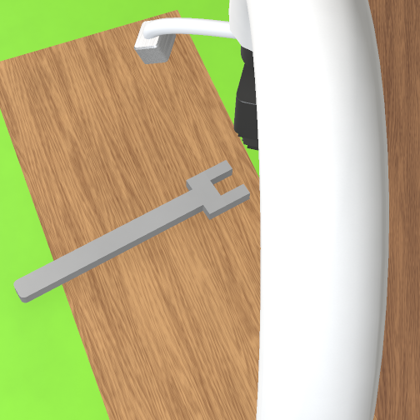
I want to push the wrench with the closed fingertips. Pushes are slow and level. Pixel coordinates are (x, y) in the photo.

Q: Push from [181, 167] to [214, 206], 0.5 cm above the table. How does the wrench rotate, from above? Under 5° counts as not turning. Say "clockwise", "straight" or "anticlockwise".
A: clockwise
